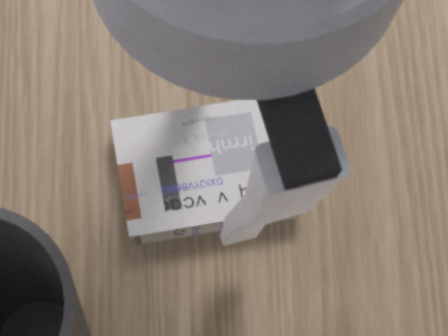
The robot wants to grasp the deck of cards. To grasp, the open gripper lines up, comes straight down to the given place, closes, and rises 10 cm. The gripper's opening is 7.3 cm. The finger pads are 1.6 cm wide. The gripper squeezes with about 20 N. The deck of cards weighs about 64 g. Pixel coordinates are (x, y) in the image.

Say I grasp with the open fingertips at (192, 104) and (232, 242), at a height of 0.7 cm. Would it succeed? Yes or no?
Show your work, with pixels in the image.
Way in: clear.
The fingers overlap it by 1.0 cm from their tips.
Width at the pads: 5.9 cm
Once gripped, the pads press on it about 5° from head-on.
Weight: about 64 g
Center of mass: (204, 169), 0.3 cm horizontally from the middle of where it's gripped
The pads can hold that.
Answer: Yes
